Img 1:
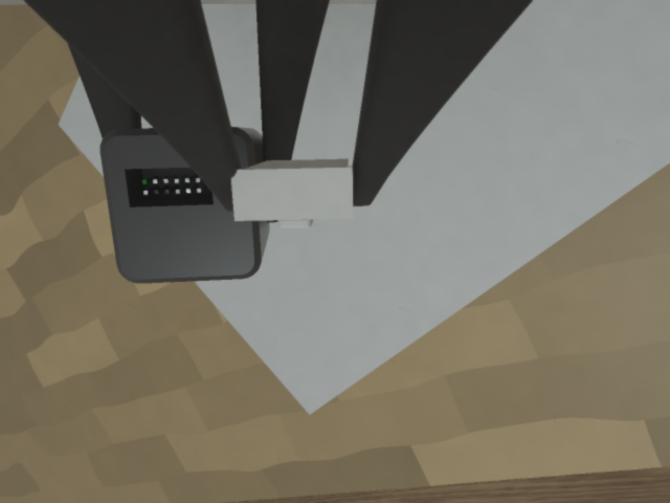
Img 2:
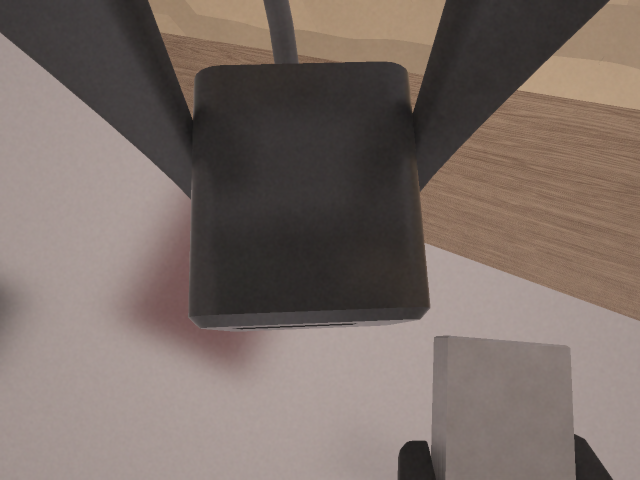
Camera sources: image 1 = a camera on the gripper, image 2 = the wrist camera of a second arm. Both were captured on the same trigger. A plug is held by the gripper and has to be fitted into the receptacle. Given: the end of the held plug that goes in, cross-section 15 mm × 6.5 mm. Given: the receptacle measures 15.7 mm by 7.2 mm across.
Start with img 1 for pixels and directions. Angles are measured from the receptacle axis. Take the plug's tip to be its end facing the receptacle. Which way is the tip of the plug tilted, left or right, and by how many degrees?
Right, 7 degrees
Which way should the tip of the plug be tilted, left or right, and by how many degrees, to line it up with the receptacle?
Left, 7 degrees
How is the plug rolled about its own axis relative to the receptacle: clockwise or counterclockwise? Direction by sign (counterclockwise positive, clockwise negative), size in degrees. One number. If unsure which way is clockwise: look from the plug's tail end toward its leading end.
0
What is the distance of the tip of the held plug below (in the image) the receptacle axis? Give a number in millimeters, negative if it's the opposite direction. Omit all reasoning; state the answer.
-2
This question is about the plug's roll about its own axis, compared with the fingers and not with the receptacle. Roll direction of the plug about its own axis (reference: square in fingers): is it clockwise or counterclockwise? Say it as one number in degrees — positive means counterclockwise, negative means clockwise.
0
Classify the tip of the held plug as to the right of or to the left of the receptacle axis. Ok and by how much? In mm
26 mm right
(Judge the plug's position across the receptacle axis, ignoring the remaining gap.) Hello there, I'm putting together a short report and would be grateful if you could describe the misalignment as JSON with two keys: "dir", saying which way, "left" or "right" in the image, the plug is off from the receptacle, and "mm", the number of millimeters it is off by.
{"dir": "right", "mm": 26}
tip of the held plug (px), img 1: (308, 177)
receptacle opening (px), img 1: (169, 187)
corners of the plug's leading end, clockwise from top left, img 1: (267, 160), (348, 158), (349, 194), (269, 195)
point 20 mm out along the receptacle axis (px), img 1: (133, 202)
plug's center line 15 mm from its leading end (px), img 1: (299, 187)
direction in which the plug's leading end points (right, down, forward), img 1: [0.04, -0.25, 0.97]
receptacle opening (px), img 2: (296, 326)
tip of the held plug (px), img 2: (498, 340)
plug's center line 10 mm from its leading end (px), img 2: (498, 422)
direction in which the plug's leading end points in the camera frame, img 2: [0.08, -0.97, 0.22]
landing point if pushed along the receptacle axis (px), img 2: (495, 318)
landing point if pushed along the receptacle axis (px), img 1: (308, 175)
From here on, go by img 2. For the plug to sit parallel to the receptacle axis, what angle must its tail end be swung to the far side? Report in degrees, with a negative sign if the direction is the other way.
1
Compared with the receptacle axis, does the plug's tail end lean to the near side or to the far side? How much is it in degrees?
1° to the near side
